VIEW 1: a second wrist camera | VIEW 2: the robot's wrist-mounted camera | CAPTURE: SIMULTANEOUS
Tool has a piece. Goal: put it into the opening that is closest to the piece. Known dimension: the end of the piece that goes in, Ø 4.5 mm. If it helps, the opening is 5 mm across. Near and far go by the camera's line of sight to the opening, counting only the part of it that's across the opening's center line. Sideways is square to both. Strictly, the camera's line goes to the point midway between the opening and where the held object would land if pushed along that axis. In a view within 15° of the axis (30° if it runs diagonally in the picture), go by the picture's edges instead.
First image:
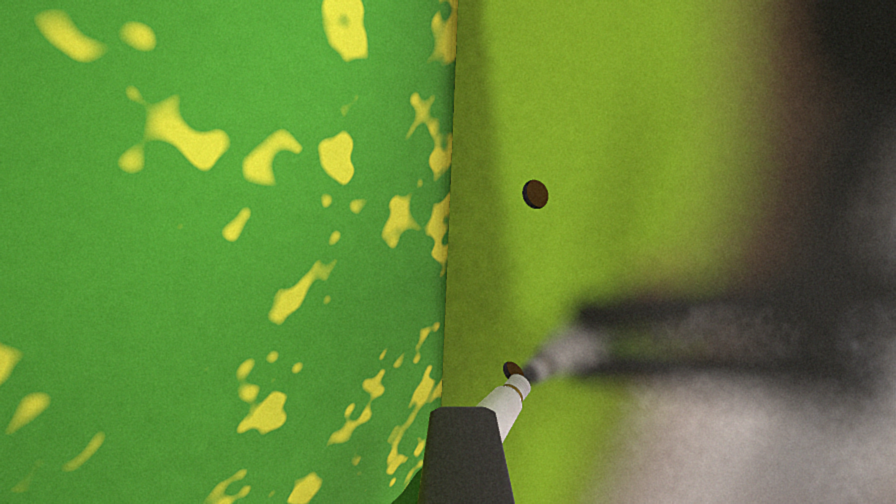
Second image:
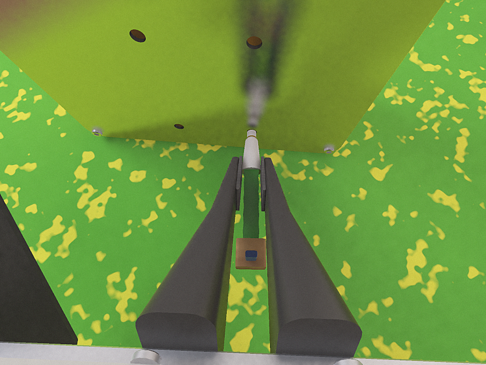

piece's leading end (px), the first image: (520,383)
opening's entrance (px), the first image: (513,372)
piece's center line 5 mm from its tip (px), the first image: (507,399)
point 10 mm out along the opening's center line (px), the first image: (483,399)
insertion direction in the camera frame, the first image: [0.64, -0.31, 0.70]
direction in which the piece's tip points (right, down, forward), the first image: [0.58, -0.40, 0.71]
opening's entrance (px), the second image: (251,131)
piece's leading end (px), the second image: (251,132)
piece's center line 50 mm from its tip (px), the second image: (250,232)
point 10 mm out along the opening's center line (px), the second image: (250,149)
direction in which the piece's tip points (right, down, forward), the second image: [0.02, -0.92, 0.40]
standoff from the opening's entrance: 1.8 mm
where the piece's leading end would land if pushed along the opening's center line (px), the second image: (251,129)
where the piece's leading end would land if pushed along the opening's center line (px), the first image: (525,379)
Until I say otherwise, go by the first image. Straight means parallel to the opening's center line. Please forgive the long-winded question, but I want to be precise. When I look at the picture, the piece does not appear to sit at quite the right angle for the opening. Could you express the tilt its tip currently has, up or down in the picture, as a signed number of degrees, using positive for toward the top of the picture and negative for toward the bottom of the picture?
+6°
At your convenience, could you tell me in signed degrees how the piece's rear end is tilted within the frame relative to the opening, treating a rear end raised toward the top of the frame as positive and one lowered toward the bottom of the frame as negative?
-6°
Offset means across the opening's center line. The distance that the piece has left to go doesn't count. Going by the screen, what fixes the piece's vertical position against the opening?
Bring it higher
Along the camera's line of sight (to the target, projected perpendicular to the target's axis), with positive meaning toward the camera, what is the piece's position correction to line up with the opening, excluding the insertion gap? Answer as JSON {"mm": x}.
{"mm": -1.4}
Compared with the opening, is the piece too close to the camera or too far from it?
Too close
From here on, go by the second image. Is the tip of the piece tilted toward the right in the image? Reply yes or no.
no
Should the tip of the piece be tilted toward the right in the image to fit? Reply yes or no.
yes
